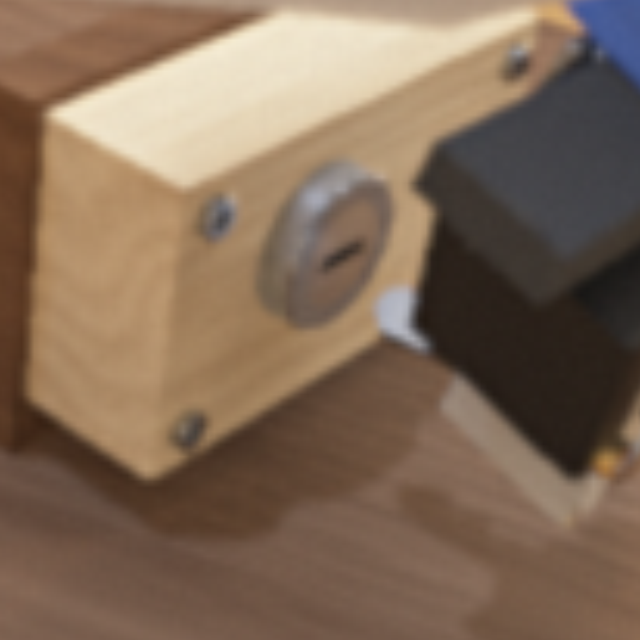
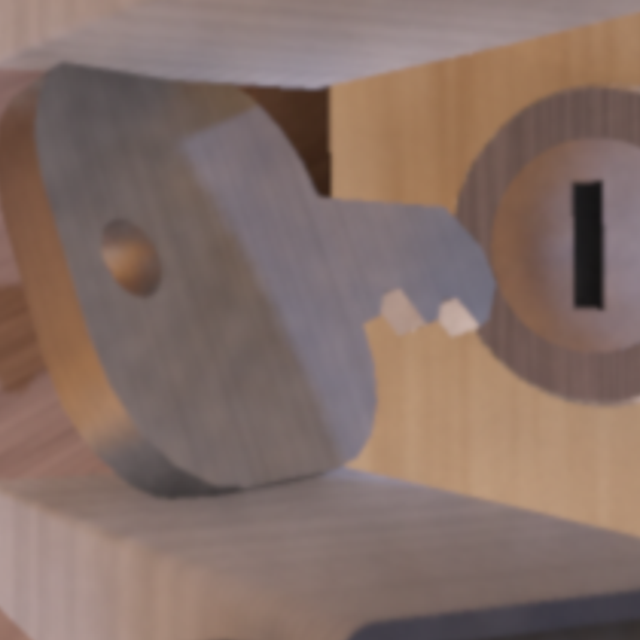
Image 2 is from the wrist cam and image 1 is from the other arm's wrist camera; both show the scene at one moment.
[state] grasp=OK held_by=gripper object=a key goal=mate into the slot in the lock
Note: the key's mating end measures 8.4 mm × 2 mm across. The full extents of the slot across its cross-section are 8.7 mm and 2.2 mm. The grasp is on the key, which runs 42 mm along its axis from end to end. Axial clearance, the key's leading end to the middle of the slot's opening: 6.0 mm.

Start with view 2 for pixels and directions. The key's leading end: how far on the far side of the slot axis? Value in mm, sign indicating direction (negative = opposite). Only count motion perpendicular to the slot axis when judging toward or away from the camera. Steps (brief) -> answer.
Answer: View 2: leading end at (475, 271), slot at (588, 245)
View 1: leading end at (382, 302), slot at (342, 254)
Let g be the gap along the axis, d the offset away from view 2's camera, and s the offset downward in view 2
s ≈ 1.5 mm
In view 2 it looks 7.0 mm out along the axis: 0.47 g + 0.88 d - 0.01 s = 7.0
In view 1 it looks 7.2 mm out along the axis: 0.89 g + 0.28 d + 0.36 s = 7.2
Solving: g = 6.0 mm, d = 4.8 mm
Final answer: 4.8
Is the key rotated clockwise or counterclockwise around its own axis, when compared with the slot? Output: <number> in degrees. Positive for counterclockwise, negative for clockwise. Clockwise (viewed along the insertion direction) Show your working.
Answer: Across its leading end, its midline runs from (468, 254) to (482, 288)
Matched to the slot, that would run from (475, 252) to (475, 290)
So it's rolled about 22° counterclockwise
Final answer: 22
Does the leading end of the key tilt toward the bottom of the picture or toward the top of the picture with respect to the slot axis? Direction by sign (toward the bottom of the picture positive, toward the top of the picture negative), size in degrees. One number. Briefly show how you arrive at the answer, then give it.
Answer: Leading end at (475, 271)
30 mm back along its center line: (205, 270)
If it were straight, that would be at (152, 285)
The difference has a component of 13.4 px toward the top of the picture
At about 19.11 px/mm, that's 13.4 / 19.11 = 0.7 mm
Its back end leans asin(0.7 / 30) = 1° that way, so its leading end points toward the bottom of the picture
Final answer: 1
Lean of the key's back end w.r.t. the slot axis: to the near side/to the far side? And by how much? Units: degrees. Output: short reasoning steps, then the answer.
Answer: If it were straight, the key would be seen about 33° from end-on
It's seen about 26° from end-on
Its back end leans 33 - 26 = 7° to the near side, so its leading end points to the far side
Final answer: Near side, 7°
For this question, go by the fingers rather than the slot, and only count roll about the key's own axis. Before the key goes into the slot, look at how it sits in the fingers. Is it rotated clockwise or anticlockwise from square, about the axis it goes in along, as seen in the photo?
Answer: It's rotated anticlockwise from square.
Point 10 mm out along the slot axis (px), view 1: (405, 290)
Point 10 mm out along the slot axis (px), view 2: (505, 247)
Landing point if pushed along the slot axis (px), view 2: (525, 269)
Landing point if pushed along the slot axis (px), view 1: (345, 280)
